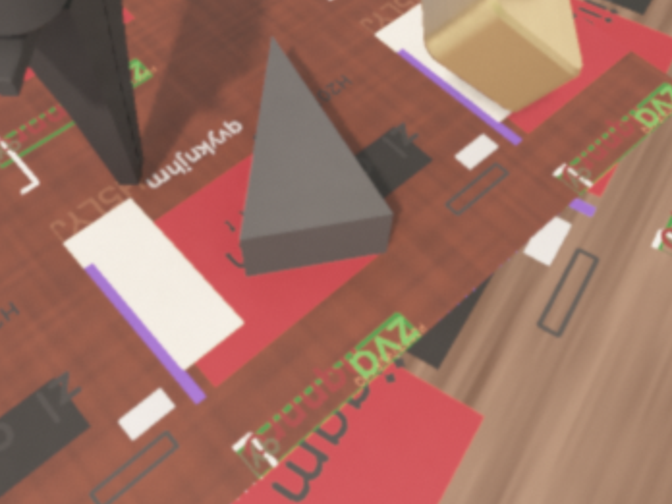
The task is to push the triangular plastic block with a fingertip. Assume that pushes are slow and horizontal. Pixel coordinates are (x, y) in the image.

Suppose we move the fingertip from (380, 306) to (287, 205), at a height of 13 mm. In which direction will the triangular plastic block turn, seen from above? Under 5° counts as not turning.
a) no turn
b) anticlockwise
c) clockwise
c
